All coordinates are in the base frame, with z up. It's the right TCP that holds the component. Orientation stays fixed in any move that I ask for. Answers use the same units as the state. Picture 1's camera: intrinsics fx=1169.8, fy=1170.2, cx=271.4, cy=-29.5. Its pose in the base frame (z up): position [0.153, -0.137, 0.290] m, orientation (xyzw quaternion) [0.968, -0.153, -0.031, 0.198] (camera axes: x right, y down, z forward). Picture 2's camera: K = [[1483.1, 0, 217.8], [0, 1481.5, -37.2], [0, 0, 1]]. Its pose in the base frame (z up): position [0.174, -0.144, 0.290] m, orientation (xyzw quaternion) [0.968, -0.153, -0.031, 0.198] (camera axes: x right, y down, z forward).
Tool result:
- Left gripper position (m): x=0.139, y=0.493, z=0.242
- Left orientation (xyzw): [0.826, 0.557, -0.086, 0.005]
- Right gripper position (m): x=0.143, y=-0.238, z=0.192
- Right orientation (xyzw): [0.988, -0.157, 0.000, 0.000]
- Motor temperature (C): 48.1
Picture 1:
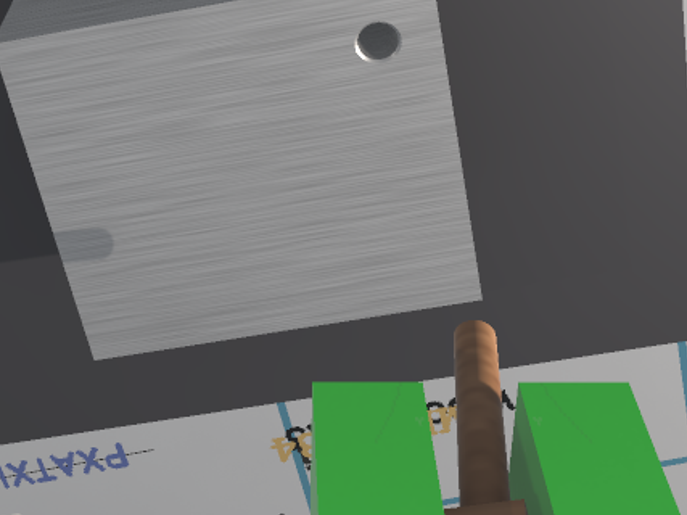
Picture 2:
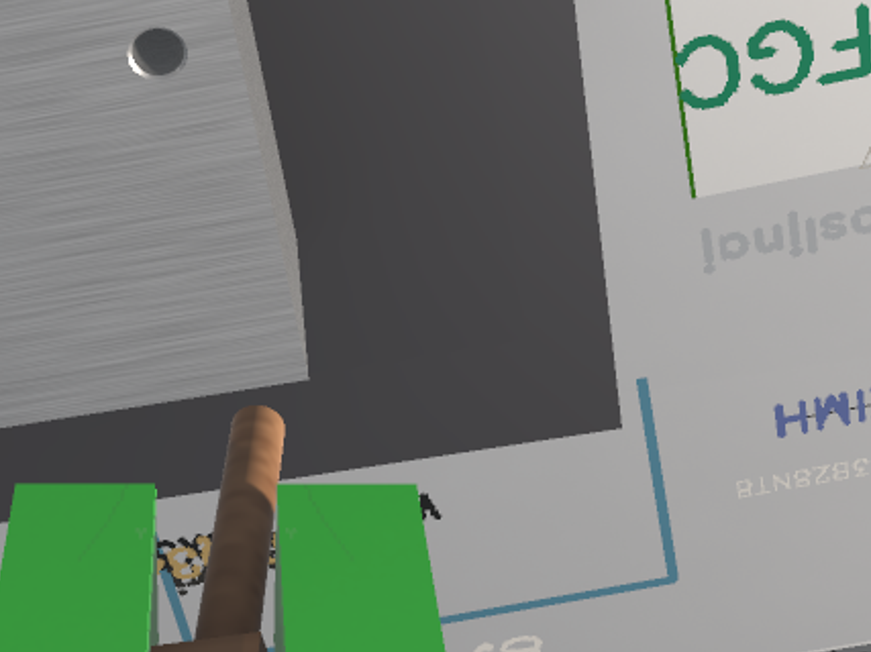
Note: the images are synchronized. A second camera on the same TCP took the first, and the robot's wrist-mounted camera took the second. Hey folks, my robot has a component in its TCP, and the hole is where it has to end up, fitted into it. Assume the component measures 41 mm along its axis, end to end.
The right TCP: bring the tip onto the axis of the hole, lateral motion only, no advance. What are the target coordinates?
x=0.141, y=-0.209, z=0.192
